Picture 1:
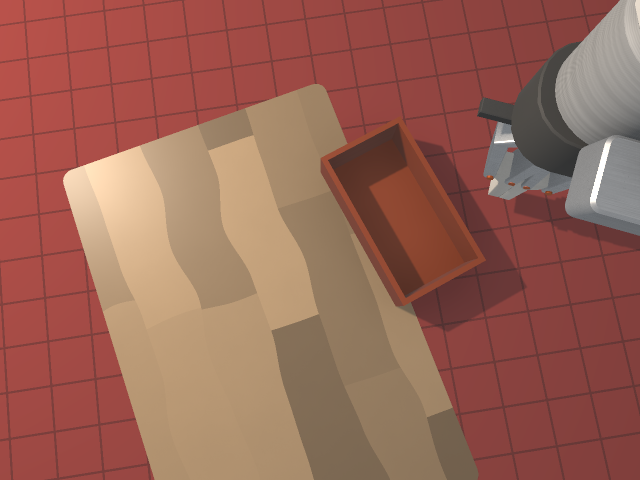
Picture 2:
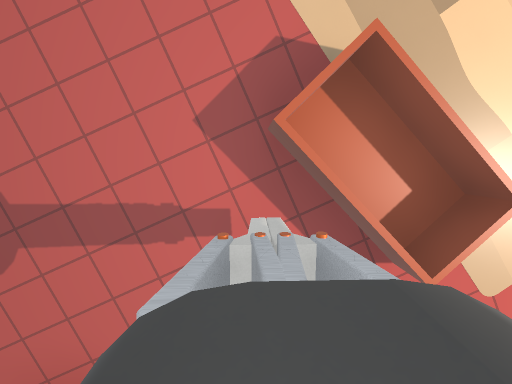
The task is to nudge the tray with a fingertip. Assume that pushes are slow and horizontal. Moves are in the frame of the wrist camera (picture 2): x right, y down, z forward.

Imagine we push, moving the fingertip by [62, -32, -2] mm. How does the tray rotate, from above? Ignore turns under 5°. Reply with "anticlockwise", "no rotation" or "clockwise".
no rotation
